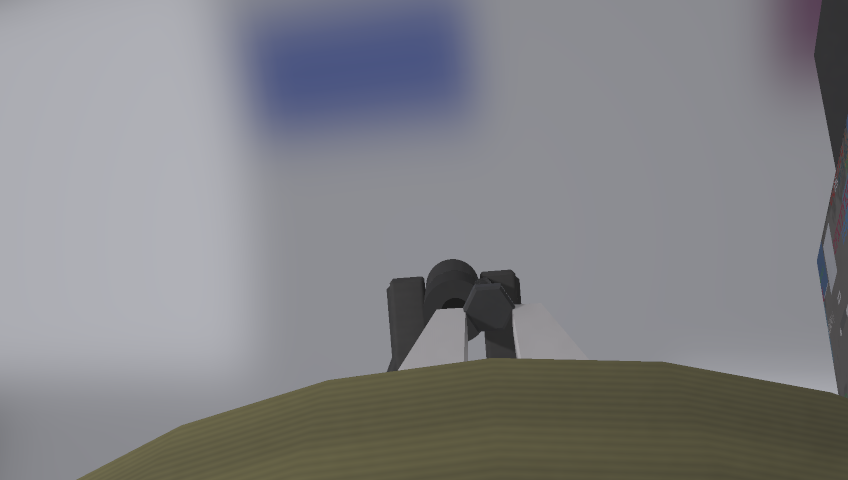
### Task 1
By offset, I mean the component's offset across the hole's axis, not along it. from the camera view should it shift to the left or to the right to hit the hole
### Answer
to the left

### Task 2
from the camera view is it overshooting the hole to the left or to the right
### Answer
to the right

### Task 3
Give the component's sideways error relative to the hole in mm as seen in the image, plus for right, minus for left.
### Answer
+5.7 mm

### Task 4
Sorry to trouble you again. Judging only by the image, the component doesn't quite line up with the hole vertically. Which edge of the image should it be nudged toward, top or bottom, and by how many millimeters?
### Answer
Bottom, 4.9 mm

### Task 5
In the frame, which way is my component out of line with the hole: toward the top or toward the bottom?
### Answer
top

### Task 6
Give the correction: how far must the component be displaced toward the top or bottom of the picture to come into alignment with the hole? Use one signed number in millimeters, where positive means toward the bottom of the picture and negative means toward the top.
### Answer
+4.9 mm
